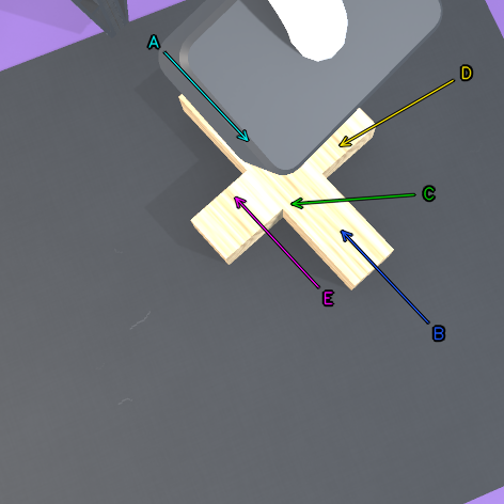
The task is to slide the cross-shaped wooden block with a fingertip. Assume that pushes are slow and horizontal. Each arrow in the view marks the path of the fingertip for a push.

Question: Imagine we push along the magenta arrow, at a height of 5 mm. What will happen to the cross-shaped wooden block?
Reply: It slides, and turns clockwise by about 25° (seen from above).
